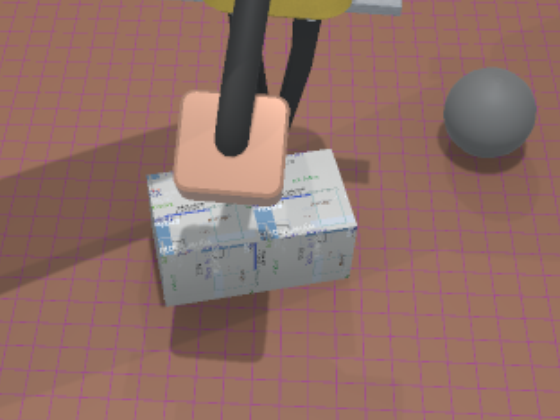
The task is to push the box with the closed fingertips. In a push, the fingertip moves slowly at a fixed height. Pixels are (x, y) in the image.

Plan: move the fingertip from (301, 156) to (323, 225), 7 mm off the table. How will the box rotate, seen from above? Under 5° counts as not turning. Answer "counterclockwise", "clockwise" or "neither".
clockwise
